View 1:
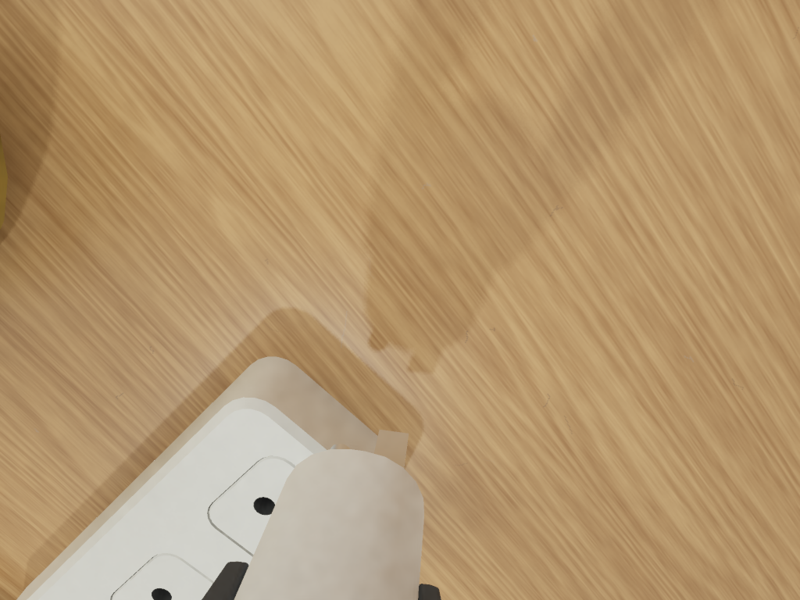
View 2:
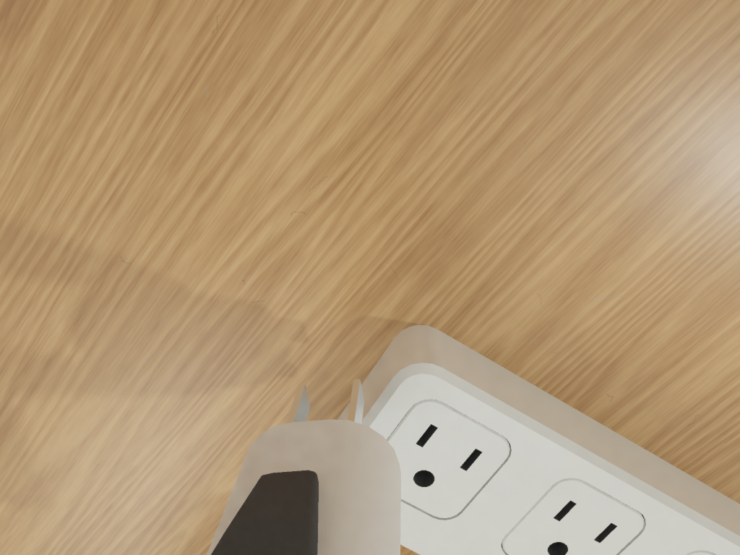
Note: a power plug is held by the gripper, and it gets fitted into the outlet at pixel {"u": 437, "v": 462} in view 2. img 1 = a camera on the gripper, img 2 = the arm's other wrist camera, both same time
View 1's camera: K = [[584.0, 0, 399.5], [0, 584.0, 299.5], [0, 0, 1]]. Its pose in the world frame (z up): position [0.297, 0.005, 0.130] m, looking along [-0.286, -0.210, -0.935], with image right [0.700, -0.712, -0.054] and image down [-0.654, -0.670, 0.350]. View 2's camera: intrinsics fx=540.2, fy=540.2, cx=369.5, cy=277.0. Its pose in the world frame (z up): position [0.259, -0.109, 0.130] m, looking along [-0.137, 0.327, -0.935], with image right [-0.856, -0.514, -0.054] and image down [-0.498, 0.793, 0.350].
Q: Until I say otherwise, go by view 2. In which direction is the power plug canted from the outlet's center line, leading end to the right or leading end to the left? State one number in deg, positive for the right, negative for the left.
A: 0.3

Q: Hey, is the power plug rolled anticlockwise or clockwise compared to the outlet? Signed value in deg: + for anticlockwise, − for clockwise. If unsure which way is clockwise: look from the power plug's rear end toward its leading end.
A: 38.8

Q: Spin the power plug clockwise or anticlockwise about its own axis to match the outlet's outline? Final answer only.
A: clockwise

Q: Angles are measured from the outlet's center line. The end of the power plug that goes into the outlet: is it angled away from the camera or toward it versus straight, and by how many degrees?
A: Toward the camera, 2.2°

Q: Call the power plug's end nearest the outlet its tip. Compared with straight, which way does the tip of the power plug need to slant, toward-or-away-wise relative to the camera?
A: Away from the camera

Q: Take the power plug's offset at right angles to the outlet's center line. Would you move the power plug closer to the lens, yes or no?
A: No
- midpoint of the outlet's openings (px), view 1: [283, 521]
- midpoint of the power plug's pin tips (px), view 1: [367, 455]
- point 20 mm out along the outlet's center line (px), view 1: [259, 591]
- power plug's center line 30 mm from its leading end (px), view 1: [342, 559]
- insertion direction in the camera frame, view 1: [0.05, -0.35, 0.94]
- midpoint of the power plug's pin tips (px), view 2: [335, 410]
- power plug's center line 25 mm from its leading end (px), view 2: [319, 491]
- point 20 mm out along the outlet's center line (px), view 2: [443, 526]
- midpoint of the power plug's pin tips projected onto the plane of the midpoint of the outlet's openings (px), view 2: [336, 406]
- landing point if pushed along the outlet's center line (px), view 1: [368, 451]

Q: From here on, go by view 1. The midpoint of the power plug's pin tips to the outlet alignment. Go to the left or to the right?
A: left

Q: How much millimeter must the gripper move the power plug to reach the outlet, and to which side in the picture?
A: 14.4 mm to the left
